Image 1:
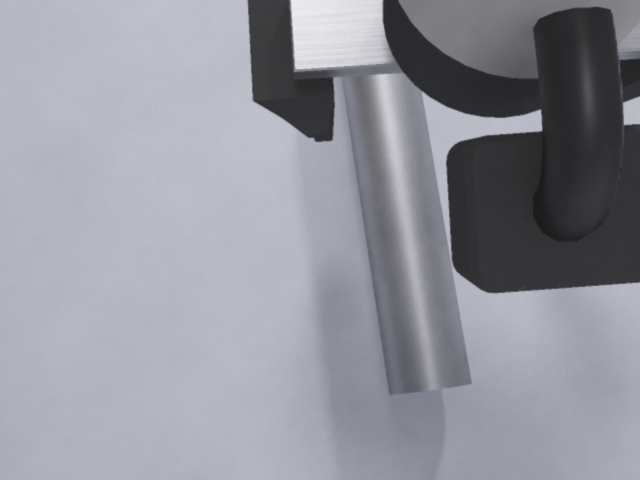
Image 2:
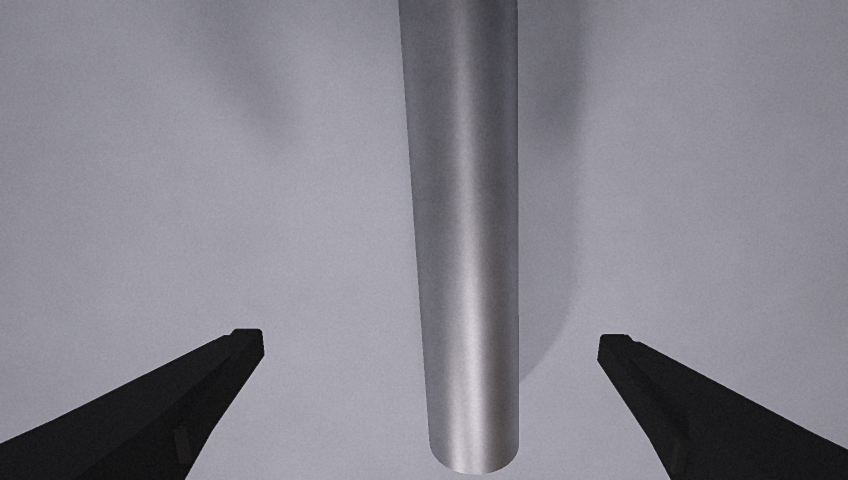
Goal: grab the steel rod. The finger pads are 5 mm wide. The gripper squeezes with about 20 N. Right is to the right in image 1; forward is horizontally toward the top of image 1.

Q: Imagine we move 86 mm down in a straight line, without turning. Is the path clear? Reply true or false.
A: false
